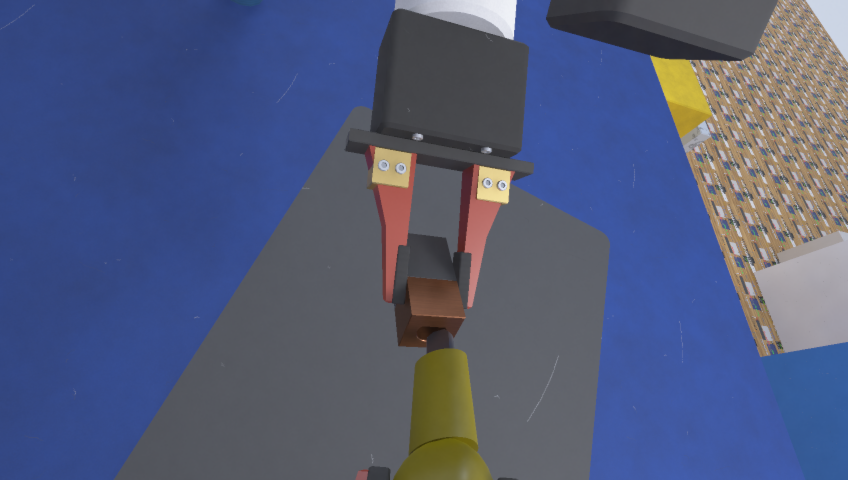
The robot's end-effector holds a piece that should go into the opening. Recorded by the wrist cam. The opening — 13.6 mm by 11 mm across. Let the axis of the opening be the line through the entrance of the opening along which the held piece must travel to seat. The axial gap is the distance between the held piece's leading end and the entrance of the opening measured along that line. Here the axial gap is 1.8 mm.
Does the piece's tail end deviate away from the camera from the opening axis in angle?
no
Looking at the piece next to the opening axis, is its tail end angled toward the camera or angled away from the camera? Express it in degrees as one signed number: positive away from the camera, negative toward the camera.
-24.9
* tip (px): (440, 333)
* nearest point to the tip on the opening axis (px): (431, 336)
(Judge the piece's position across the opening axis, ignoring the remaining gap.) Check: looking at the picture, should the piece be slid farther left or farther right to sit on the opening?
Farther left
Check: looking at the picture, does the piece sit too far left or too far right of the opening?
Too far right
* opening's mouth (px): (431, 332)
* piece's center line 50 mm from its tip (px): (442, 415)
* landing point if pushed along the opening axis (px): (439, 330)
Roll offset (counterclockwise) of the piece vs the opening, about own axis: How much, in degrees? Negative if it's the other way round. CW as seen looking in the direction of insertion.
33.5
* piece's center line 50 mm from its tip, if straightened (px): (461, 450)
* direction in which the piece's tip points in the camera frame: [0.02, -0.34, 0.94]
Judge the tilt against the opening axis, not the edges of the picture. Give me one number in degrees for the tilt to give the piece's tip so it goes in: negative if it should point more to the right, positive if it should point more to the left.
+5.3°
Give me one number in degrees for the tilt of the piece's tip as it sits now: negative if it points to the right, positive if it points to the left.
-5.3°
